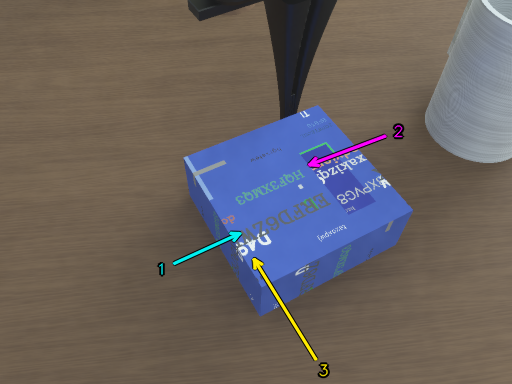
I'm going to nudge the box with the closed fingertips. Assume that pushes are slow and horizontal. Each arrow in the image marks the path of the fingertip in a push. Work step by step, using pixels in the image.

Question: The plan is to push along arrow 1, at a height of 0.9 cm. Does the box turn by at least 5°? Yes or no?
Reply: Center of mass: [291, 202]
Path: [174, 263] to [239, 233]
The line of the push goes through the center of mass.
That leaves almost no lever to turn it.
Answer: No
